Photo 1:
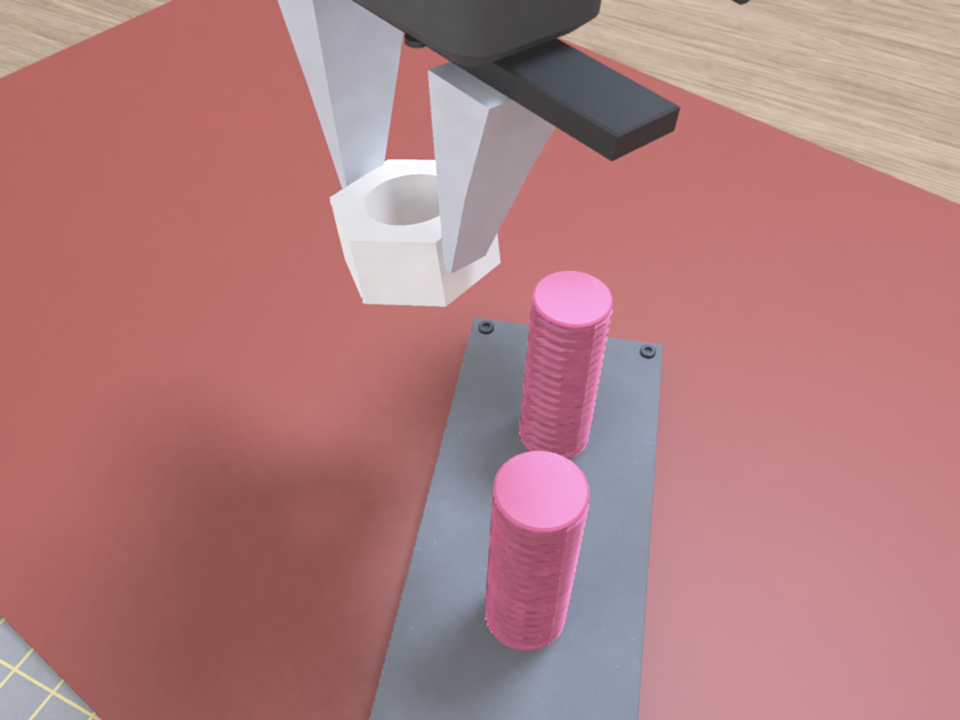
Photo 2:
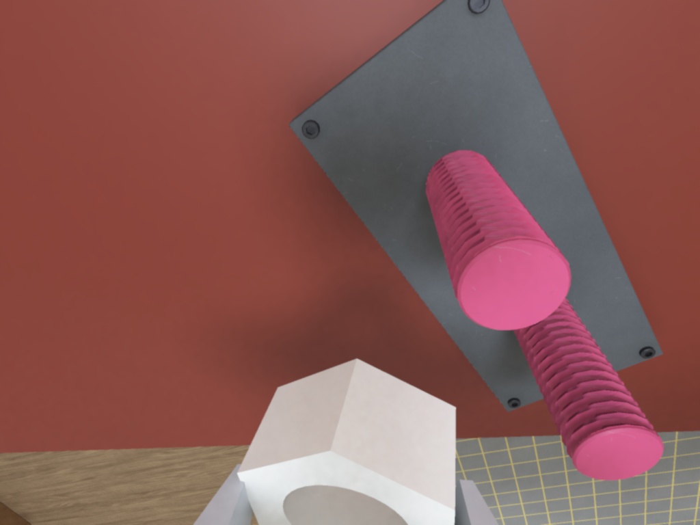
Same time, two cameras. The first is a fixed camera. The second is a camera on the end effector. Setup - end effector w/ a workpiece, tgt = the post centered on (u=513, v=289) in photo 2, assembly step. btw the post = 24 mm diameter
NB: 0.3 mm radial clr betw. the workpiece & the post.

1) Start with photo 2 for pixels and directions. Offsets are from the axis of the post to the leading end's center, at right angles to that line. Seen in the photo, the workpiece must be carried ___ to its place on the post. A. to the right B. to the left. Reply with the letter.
A
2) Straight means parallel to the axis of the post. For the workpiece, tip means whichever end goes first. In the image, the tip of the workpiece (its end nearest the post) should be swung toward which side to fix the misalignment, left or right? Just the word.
left
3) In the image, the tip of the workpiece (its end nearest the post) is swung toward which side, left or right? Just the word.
right
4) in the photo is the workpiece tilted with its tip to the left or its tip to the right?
right
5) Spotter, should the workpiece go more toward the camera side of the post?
Yes
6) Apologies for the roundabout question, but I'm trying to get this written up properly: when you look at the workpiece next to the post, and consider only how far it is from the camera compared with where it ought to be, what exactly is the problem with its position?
It's too far from the camera
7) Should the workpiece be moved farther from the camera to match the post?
No
